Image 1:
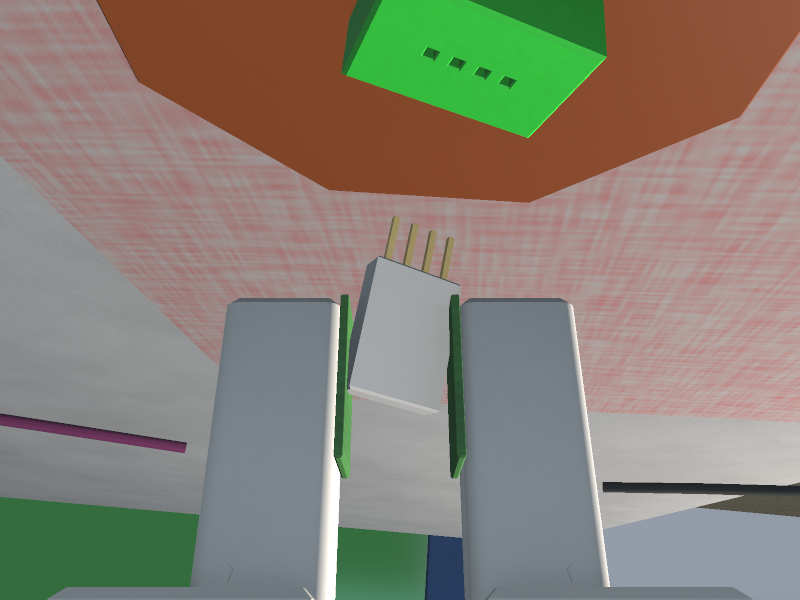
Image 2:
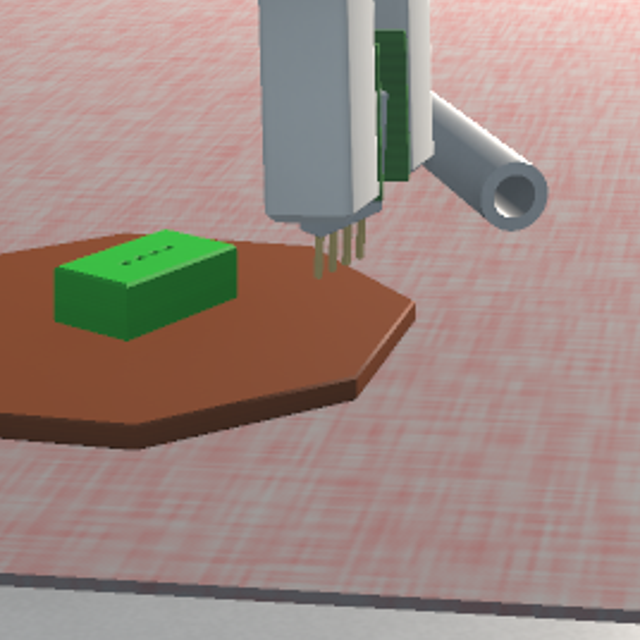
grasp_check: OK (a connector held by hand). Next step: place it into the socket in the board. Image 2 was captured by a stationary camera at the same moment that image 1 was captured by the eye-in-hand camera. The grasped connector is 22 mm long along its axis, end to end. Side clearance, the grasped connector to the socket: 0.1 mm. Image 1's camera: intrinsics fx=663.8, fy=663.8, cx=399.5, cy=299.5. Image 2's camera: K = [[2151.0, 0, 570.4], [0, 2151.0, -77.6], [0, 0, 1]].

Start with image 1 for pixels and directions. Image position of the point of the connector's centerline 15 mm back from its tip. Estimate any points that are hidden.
(400, 342)
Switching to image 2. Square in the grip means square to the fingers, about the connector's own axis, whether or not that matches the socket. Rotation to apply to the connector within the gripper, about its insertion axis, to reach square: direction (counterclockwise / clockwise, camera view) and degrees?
counterclockwise, 25°
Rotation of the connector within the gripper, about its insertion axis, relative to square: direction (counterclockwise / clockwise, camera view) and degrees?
clockwise, 25°
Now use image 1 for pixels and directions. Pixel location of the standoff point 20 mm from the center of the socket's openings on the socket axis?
(460, 270)
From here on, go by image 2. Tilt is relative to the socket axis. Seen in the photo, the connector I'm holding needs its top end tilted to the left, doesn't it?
Yes
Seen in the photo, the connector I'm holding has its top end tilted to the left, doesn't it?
No
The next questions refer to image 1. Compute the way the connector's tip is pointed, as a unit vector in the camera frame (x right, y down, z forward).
[0.19, -0.92, 0.33]
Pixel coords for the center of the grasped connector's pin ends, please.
(424, 228)
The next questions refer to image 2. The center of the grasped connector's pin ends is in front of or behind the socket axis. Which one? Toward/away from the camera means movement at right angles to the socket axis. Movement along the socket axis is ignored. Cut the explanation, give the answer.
in front
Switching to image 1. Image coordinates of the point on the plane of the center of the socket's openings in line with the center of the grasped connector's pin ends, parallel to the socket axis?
(424, 219)
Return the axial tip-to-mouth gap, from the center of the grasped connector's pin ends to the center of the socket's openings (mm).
1.3
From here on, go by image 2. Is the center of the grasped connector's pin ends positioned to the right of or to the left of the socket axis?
right
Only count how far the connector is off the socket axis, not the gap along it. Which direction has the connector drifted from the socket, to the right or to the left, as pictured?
It has drifted to the right.
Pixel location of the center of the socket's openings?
(146, 255)
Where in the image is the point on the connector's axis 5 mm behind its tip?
(340, 230)
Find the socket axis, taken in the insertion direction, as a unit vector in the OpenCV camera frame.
[-0.02, 0.99, 0.15]
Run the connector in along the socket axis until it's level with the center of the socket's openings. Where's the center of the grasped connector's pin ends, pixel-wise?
(339, 277)
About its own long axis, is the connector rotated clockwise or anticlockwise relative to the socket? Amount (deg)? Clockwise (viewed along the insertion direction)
3° clockwise
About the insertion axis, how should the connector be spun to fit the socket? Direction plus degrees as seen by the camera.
CCW 3°
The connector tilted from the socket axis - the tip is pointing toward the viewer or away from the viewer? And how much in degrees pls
8° away
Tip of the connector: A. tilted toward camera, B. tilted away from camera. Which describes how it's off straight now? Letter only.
B
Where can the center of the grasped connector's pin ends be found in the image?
(339, 267)
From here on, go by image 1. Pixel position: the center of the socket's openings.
(469, 68)
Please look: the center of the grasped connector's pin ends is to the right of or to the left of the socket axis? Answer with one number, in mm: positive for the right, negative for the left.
-3.6
